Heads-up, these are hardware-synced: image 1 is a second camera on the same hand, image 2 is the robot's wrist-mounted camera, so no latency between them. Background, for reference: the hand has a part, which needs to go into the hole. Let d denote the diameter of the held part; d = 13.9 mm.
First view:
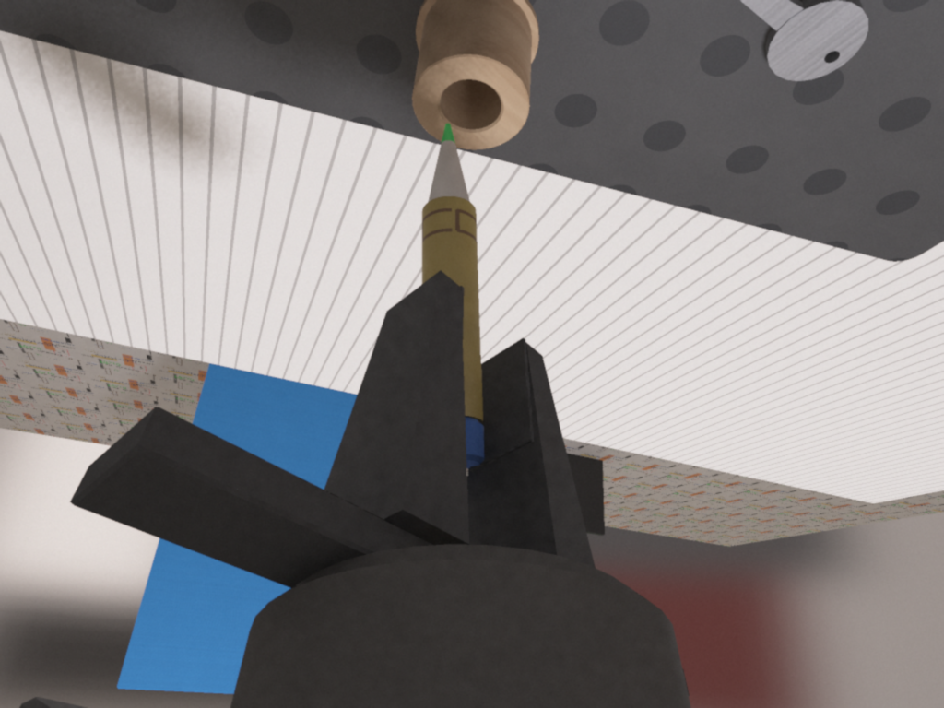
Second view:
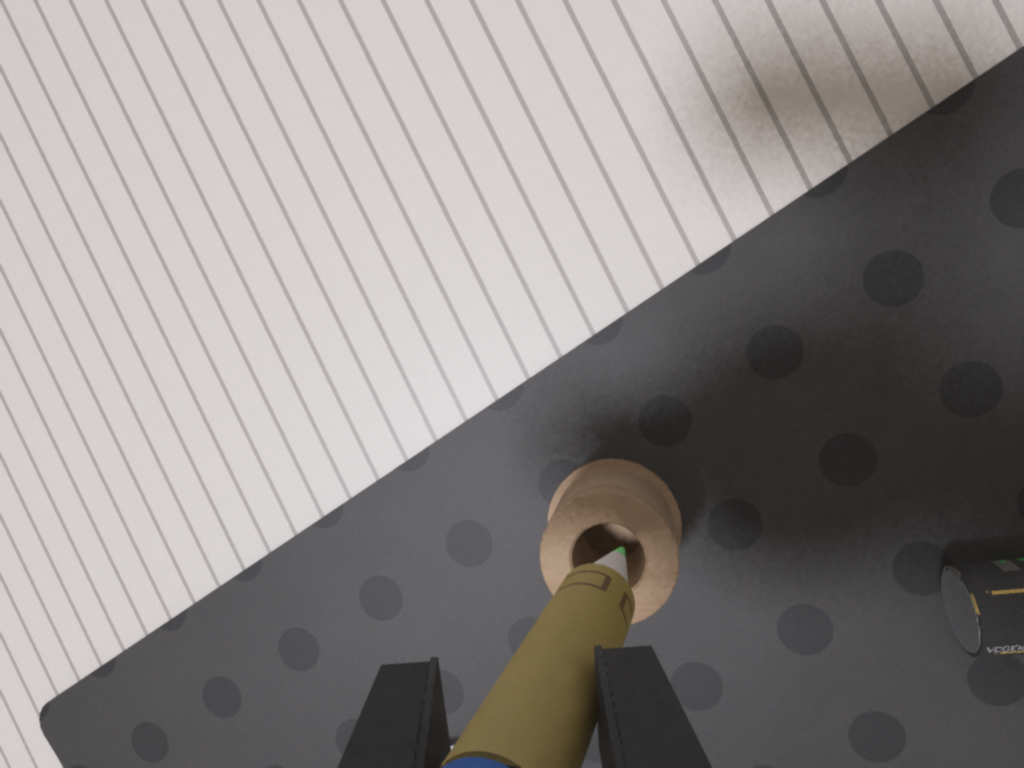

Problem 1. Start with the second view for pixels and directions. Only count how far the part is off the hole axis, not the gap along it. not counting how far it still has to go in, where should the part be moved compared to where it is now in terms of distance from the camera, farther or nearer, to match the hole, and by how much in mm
farther, 5.1 mm
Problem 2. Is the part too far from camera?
No
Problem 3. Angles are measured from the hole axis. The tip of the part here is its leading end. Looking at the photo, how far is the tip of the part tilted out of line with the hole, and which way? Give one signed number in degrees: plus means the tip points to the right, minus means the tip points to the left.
7°
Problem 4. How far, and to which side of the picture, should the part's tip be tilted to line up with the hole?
7° to the left
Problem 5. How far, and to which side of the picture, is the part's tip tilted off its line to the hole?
7° to the right
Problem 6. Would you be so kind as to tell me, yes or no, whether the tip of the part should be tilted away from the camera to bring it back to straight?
Yes
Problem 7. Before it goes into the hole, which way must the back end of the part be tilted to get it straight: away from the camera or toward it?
The back end must be tilted 2° toward the camera.
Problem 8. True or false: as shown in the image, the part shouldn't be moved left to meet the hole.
False
